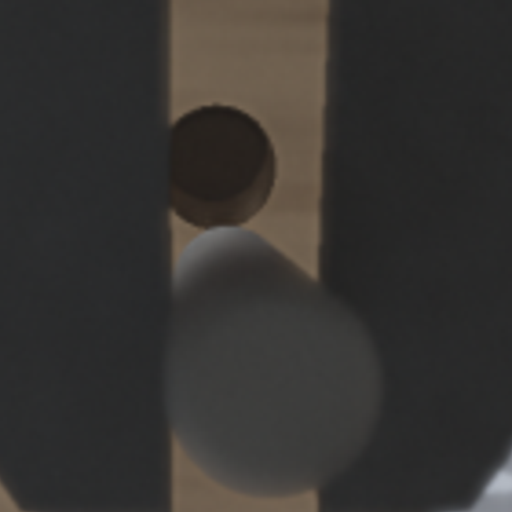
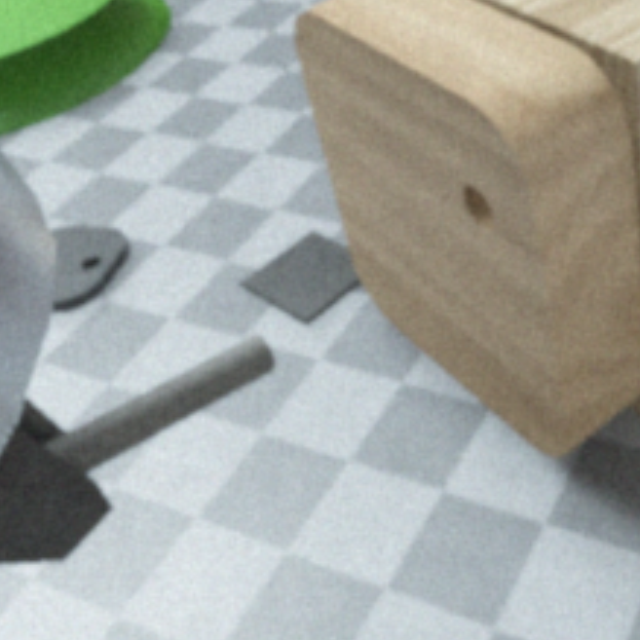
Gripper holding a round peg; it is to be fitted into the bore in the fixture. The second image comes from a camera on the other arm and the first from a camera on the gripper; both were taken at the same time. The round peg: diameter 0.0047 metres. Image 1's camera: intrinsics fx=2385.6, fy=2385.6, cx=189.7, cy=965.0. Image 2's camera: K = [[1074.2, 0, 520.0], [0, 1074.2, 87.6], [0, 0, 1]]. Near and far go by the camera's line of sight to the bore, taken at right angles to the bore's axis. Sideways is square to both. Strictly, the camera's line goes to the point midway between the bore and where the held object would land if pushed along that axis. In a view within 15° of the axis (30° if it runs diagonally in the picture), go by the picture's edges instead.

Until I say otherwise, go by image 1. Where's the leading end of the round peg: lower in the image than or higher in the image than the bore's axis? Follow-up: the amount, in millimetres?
2 mm lower

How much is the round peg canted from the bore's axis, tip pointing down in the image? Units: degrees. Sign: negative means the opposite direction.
5

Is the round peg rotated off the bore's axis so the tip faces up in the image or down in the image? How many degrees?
5 deg down

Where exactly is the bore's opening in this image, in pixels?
(216, 168)

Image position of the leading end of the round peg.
(228, 285)

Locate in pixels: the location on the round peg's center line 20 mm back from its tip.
(241, 314)

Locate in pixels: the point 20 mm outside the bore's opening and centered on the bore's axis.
(221, 208)

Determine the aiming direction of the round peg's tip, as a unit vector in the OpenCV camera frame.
[-0.01, -0.32, 0.95]

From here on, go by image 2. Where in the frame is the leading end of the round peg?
(266, 351)

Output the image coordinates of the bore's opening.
(478, 207)

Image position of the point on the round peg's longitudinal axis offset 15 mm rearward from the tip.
(142, 418)

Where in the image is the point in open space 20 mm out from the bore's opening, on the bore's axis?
(348, 286)

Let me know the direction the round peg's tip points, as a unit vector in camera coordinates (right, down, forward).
[0.76, -0.35, 0.55]

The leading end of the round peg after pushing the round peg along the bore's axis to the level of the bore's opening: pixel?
(480, 219)

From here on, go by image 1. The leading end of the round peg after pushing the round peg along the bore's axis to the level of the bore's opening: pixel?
(219, 204)

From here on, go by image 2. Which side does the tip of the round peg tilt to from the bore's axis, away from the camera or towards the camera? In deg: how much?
3 deg away
